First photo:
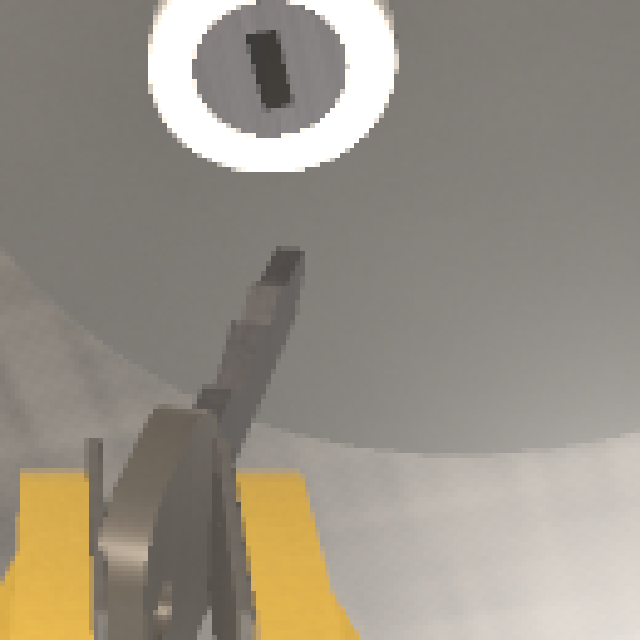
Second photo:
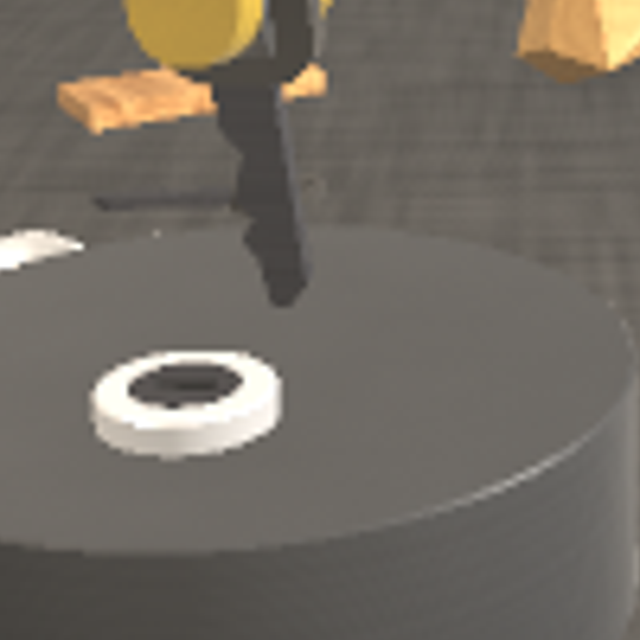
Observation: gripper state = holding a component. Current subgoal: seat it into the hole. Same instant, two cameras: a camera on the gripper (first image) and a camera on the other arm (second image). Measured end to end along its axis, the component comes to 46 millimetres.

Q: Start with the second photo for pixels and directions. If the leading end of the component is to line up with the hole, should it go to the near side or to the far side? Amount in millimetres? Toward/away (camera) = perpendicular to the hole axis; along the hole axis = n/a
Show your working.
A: The second photo: tip at [284, 300], hole at [184, 384]
The first photo: tip at [290, 259], hole at [269, 70]
Let g be the gap along the axis, d the offset away from the second photo's camera, and s the offset to the right in the second photo
s ≈ 11.8 mm
In the second photo it looks 8.2 mm out along the axis: 0.92 g + 0.39 d - 0.01 s = 8.2
In the first photo it looks 2.6 mm across the axis (right is positive): 0.88 d + 0.47 s = 2.6
Solving: g = 10.5 mm, d = -3.3 mm
Answer: Far side, 3.3 mm

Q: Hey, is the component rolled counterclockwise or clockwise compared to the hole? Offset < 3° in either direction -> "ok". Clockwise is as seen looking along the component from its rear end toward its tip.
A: Clockwise

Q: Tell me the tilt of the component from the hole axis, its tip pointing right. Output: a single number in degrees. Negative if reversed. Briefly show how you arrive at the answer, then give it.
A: Tip at [284, 300]
20 mm back along its center line: [256, 143]
If it were straight, that would be at [272, 127]
The difference has a component of 18.4 px left
At about 9.35 px/mm, that's 18.4 / 9.35 = 2.0 mm
Its rear end leans asin(2.0 / 20) = 6° that way, so its tip points right
Answer: 6

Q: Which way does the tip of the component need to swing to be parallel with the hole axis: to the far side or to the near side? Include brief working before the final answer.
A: If it were straight, the component would be seen about 69° from end-on
It's seen about 58° from end-on
Its rear end leans 69 - 58 = 11° to the near side, so its tip points to the far side
Answer: Near side

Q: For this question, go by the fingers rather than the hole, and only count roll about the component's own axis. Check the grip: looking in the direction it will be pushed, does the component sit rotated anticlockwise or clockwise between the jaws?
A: It sits rotated anticlockwise between the jaws.

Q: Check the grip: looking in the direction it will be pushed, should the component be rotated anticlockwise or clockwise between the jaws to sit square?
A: It should be rotated clockwise between the jaws.

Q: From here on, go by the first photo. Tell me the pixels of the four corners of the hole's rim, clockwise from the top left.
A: [245, 35], [276, 28], [294, 104], [263, 110]

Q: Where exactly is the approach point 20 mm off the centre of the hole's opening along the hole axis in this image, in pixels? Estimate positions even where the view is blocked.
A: [263, 201]

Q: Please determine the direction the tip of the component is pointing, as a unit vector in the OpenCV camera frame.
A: [0.34, -0.63, 0.70]

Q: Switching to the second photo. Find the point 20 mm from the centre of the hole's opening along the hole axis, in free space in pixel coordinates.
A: [171, 218]

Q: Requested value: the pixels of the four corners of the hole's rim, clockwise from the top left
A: [156, 379], [219, 380], [214, 389], [150, 388]

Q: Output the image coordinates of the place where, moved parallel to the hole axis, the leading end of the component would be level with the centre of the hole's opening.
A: [289, 387]

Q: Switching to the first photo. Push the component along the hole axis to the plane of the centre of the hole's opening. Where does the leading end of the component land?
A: [292, 190]

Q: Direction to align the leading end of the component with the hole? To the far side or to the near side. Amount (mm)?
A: Near side, 12.0 mm

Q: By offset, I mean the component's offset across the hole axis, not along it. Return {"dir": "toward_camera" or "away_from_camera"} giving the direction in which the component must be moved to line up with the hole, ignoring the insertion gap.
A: {"dir": "toward_camera"}

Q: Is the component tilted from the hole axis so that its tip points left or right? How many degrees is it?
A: Right, 13°
